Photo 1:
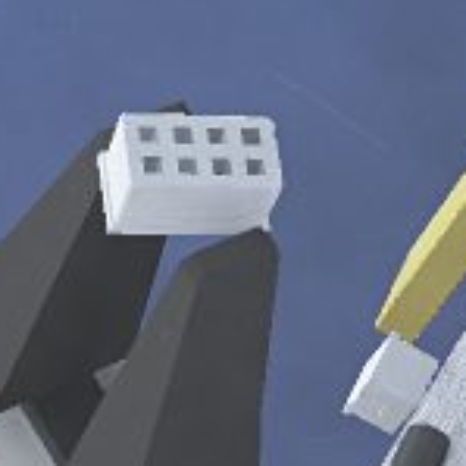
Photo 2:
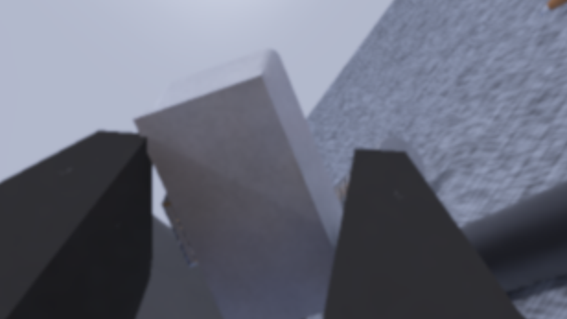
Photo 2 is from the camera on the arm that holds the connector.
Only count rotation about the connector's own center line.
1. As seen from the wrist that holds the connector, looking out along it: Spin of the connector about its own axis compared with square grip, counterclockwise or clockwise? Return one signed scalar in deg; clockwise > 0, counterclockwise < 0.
-23.7

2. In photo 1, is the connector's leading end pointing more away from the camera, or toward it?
Toward

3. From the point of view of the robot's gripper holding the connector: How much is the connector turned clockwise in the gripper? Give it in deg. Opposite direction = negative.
-23.7

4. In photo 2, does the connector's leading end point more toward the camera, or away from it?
Away

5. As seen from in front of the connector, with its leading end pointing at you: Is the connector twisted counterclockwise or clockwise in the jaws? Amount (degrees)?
Clockwise, 23.7°
